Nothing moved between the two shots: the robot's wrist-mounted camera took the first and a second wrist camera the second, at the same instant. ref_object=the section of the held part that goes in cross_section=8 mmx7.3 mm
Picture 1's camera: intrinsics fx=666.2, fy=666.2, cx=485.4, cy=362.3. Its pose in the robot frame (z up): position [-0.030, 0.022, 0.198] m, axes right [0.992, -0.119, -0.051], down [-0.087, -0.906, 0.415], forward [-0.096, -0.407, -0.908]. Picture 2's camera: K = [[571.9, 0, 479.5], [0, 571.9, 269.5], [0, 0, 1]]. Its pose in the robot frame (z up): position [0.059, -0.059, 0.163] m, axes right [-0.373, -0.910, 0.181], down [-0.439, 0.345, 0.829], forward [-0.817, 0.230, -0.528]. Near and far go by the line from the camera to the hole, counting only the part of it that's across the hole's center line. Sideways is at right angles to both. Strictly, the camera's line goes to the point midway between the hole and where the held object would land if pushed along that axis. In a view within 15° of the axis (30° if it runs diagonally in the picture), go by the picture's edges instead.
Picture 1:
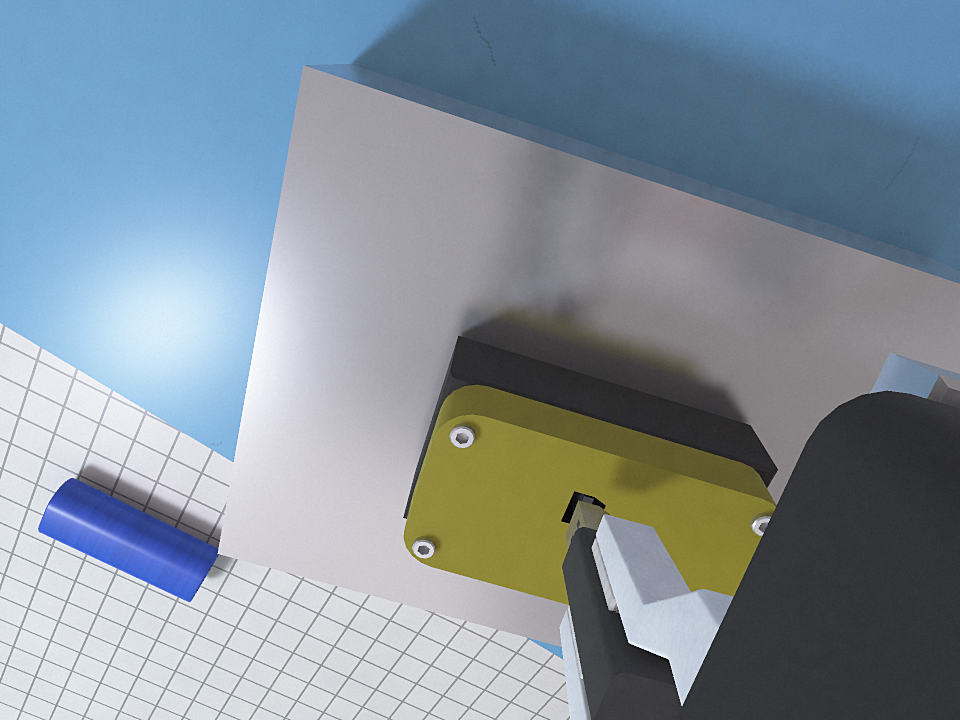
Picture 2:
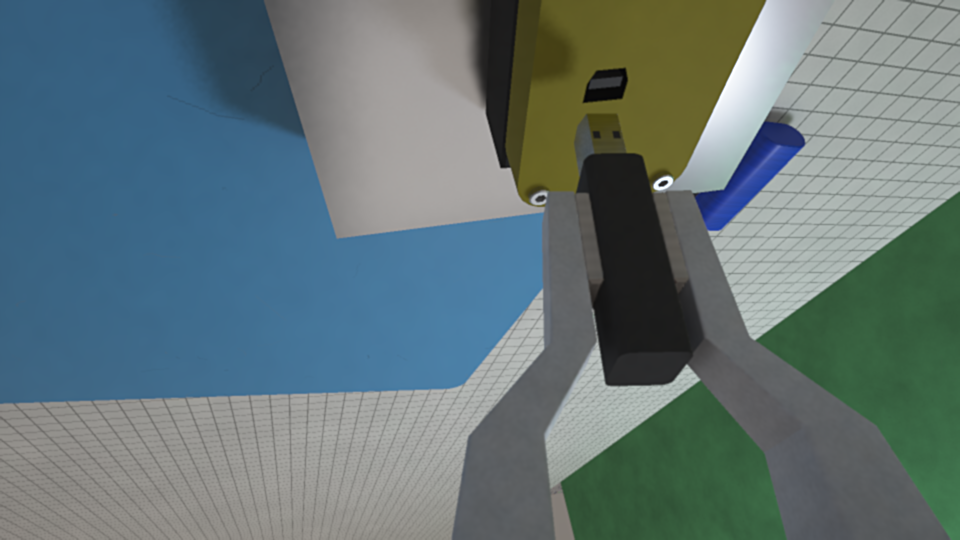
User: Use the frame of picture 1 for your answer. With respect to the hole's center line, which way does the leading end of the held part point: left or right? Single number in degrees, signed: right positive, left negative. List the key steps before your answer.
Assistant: Leading end at [588, 521]
30 mm back along its center line: [617, 619]
If it were straight, that would be at [605, 640]
The difference has a component of 14.3 px right
At about 6.39 px/mm, that's 14.3 / 6.39 = 2.2 mm
Its tail end leans asin(2.2 / 30) = 4° that way, so its leading end points left
Answer: -4
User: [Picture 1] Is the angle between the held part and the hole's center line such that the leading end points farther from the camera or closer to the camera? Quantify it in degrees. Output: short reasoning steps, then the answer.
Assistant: Leading end at [588, 521]
30 mm back along its center line: [617, 619]
If it were straight, that would be at [605, 640]
The difference has a component of 18.7 px closer to the camera
At about 4.71 px/mm, that's 18.7 / 4.71 = 4.0 mm
Its tail end leans asin(4.0 / 30) = 8° that way, so its leading end points farther from the camera
Answer: 8° farther
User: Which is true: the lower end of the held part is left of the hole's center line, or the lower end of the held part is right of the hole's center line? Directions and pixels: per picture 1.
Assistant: Right
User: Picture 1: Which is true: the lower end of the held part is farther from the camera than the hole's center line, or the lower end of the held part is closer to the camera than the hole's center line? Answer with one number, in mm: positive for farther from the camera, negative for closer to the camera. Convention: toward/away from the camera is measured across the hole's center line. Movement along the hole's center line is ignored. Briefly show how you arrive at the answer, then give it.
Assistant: Picture 1: leading end at [588, 521], hole at [584, 511]
Picture 2: leading end at [598, 127], hole at [606, 85]
Let g be the gap along the axis, d the offset away from picture 1's camera, and s the offset to the right in picture 1
s ≈ 0.6 mm
In picture 1 it looks 2.1 mm out along the axis: 0.61 g + 0.8 d = 2.1
In picture 2 it looks -4.5 mm across the axis (right is positive): 1.0 d + 0.05 s = -4.5
Solving: g = 9.4 mm, d = -4.5 mm
Answer: -4.5
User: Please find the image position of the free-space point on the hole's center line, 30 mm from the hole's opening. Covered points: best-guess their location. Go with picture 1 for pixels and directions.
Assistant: [598, 617]
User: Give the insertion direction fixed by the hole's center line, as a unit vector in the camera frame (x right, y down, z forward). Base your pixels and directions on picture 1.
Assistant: [0.05, -0.42, 0.91]
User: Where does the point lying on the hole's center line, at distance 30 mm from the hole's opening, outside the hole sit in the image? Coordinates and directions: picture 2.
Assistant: [660, 204]
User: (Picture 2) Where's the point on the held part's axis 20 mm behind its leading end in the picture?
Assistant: [614, 211]
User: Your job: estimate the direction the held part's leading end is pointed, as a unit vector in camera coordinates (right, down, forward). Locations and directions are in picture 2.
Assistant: [-0.03, -0.84, 0.55]
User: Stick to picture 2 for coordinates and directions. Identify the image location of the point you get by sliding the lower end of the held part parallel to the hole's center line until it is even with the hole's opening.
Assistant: [584, 93]
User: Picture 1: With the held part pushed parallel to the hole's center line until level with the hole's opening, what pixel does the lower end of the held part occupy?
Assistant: [584, 493]
